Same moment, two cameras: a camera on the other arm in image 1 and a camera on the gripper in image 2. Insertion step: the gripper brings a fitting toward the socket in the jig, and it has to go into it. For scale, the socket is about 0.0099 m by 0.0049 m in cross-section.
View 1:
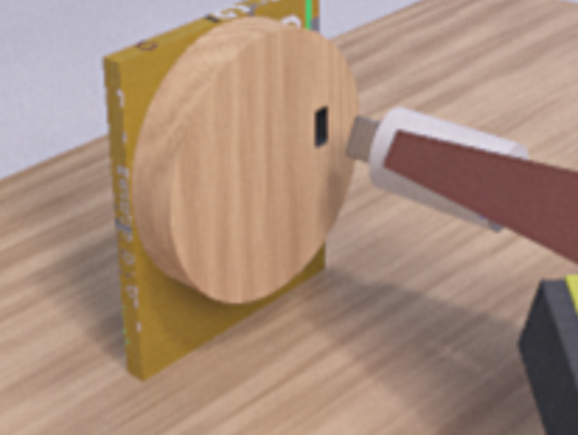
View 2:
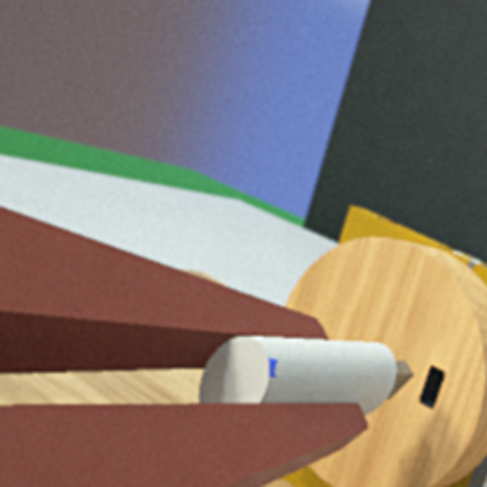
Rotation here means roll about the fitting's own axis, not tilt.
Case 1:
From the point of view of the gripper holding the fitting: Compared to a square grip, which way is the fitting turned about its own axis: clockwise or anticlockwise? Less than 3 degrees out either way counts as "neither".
Anticlockwise
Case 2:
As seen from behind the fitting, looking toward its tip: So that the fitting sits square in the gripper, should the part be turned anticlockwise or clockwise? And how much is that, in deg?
Clockwise, 6.4 degrees
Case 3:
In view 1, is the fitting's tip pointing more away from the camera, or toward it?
Away
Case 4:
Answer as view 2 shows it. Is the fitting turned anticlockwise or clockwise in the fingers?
Anticlockwise
